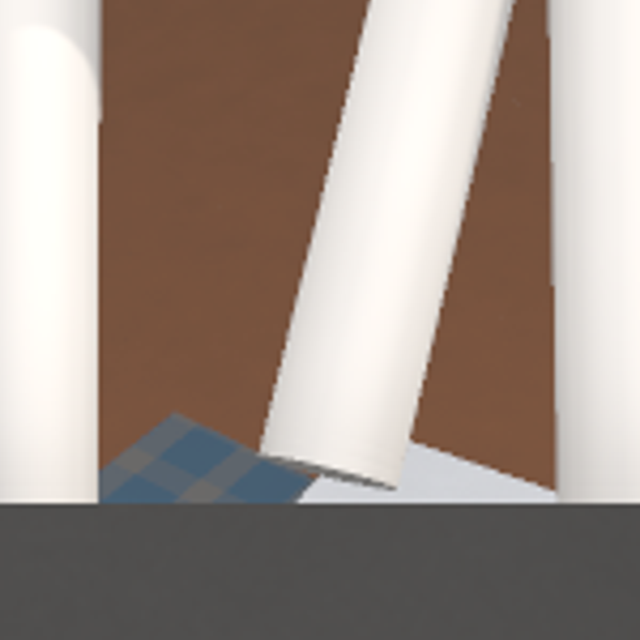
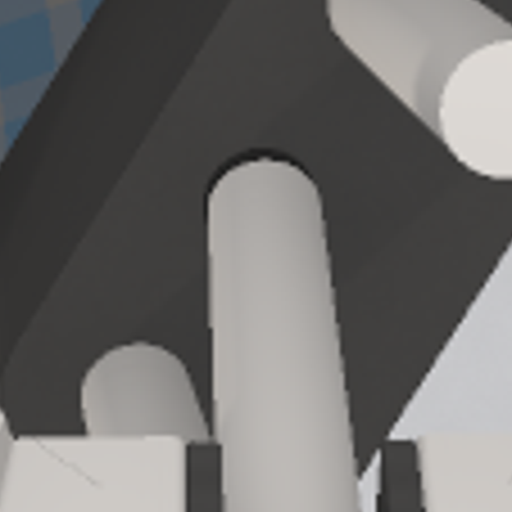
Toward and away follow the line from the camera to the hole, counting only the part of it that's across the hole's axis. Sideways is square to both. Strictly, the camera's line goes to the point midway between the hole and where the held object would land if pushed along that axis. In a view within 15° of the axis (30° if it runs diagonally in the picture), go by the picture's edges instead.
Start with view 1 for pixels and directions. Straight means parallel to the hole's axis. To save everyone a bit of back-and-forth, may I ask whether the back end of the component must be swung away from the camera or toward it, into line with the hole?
Toward

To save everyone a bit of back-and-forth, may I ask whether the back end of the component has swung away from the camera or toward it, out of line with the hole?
Away

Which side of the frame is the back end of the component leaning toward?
Right

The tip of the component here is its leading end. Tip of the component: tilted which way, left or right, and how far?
14° to the left

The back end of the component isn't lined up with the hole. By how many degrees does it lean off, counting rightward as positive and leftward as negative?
+14°
